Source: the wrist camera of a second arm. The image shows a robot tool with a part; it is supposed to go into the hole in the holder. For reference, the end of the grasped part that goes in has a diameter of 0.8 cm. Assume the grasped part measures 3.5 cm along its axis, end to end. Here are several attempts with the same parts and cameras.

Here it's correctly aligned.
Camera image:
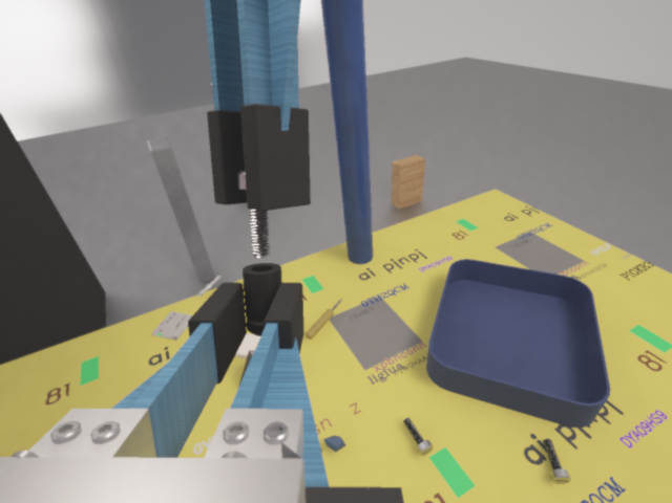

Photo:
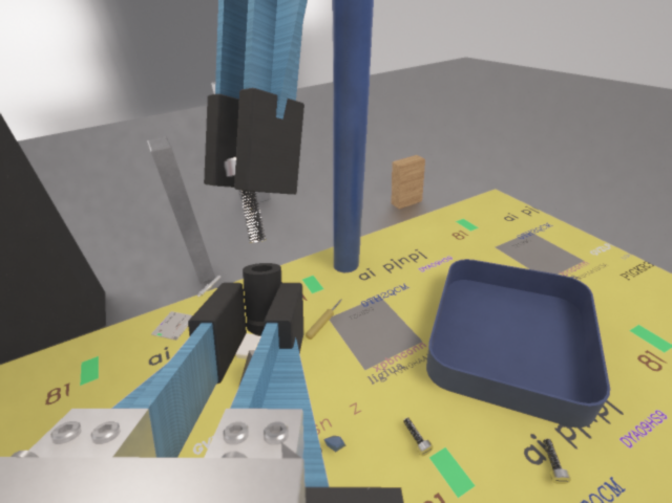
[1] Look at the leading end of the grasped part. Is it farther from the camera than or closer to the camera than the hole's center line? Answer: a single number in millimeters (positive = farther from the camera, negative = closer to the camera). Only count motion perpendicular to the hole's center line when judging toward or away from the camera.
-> 3.1
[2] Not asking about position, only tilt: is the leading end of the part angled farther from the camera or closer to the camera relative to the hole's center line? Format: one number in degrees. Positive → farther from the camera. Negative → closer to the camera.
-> -5

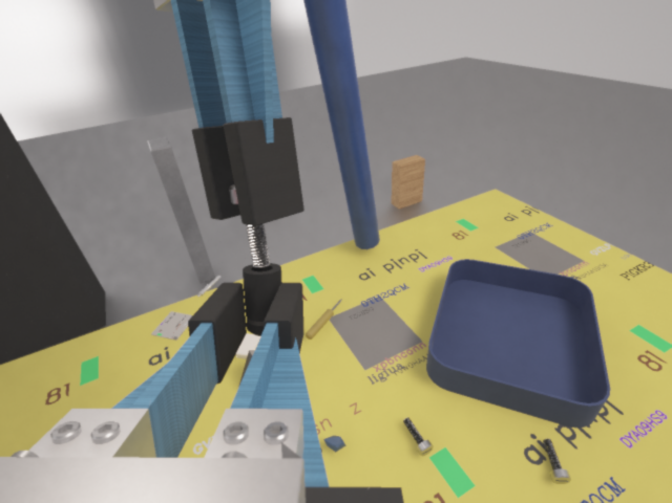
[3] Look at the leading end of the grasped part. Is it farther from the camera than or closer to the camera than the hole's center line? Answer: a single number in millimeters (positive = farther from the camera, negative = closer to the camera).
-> 1.7
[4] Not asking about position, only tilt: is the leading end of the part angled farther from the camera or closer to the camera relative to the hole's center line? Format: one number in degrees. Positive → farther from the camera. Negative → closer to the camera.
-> 2
